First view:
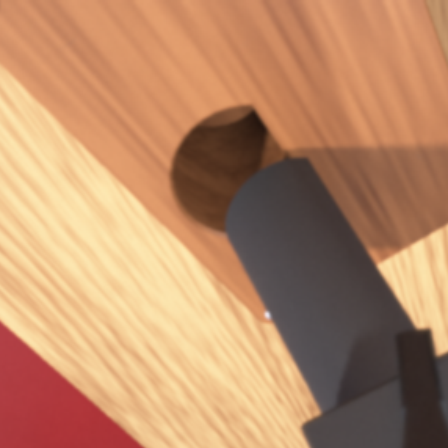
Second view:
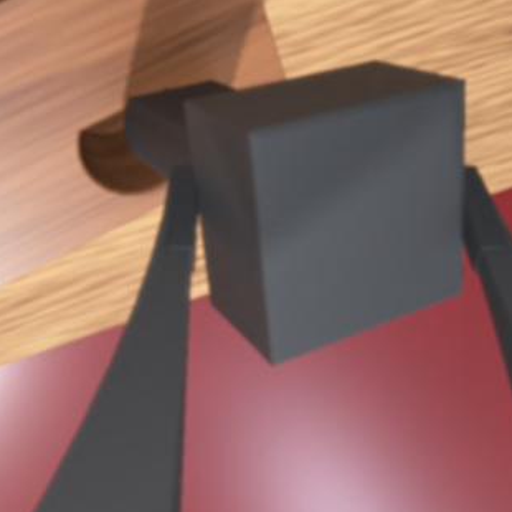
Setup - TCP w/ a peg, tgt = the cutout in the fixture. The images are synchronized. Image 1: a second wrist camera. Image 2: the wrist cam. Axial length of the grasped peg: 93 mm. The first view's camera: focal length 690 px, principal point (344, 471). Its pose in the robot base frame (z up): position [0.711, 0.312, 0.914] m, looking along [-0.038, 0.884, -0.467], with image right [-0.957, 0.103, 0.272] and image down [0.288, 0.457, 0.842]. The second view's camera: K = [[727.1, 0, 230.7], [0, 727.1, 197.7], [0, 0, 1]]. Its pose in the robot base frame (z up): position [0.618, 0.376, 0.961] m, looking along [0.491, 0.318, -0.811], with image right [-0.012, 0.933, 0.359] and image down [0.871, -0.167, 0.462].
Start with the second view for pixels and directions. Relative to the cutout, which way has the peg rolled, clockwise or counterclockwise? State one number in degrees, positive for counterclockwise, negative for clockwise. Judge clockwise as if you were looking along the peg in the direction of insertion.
-17
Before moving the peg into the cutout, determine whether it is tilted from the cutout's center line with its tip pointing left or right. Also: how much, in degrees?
5 degrees left
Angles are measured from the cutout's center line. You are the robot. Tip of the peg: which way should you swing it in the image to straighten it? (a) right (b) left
a
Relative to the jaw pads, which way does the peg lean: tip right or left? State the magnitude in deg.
26 degrees left
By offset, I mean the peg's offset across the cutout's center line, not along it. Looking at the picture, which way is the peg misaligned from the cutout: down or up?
Up
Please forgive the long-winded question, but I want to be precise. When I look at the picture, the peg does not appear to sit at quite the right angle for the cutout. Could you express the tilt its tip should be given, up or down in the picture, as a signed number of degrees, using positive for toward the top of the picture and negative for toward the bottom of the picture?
+10°
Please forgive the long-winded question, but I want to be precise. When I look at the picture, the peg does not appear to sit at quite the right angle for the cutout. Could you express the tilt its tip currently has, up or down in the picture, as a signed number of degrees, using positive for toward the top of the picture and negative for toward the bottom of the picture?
-10°
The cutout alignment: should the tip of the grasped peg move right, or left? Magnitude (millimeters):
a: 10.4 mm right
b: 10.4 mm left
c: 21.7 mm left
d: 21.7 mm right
b
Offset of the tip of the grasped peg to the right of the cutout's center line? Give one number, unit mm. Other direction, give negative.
10.4
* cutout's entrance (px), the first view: (246, 177)
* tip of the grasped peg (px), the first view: (284, 212)
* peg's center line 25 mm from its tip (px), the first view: (328, 286)
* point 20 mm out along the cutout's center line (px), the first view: (265, 236)
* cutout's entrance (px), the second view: (138, 140)
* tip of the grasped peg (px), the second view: (175, 118)
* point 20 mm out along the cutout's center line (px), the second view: (158, 170)
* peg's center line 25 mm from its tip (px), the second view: (211, 138)
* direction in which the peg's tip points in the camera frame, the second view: [-0.43, -0.29, 0.85]
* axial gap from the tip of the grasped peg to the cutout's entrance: 2.8 mm
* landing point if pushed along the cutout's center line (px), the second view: (172, 114)
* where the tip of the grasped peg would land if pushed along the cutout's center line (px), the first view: (281, 205)
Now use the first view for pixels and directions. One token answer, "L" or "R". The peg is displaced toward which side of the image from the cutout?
R
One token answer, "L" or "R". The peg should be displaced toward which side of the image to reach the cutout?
L
